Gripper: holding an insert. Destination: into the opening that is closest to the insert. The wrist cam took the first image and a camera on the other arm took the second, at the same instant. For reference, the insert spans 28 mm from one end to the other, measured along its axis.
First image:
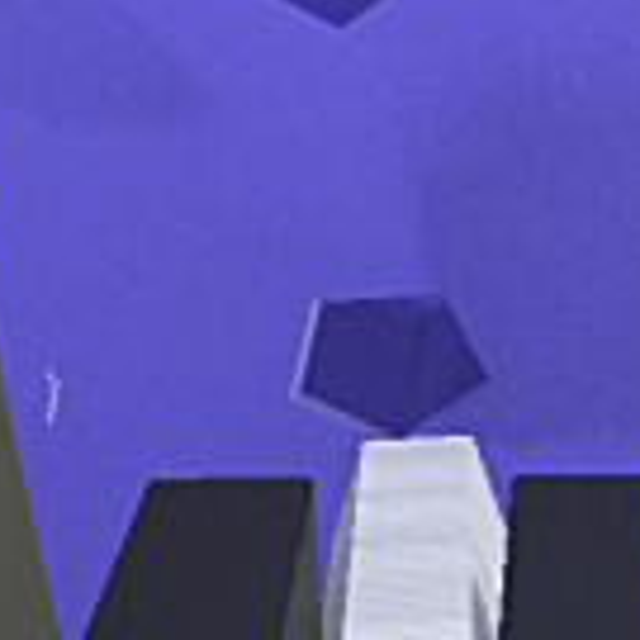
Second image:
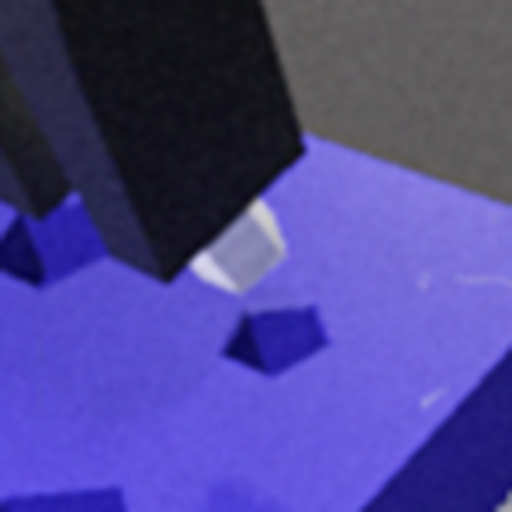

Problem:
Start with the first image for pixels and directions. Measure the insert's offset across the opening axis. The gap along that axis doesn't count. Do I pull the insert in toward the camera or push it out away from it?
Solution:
Pull it in toward the camera, 0.8 mm.

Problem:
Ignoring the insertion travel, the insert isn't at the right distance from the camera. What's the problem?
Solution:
It's too far from the camera.

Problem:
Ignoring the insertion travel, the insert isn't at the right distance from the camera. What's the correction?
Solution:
Bring it closer to the camera.

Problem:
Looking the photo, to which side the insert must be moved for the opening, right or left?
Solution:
Left

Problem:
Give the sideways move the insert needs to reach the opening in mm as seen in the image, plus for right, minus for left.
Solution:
-2.8 mm

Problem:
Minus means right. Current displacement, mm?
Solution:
-2.8 mm

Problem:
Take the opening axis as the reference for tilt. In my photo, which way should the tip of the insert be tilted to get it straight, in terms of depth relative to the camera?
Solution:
Toward the camera

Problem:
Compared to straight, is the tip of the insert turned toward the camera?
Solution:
No

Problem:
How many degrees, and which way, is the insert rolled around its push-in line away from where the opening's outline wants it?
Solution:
4° clockwise.
